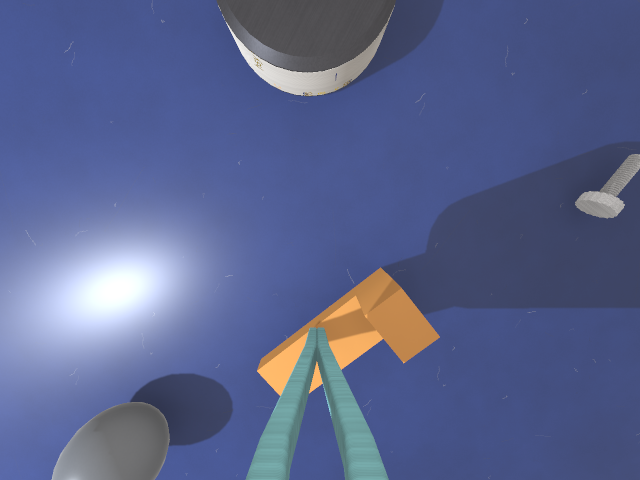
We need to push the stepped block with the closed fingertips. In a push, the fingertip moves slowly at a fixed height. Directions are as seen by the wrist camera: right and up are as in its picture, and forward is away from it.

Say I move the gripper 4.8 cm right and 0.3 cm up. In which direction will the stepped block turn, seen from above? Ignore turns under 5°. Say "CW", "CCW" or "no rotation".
no rotation
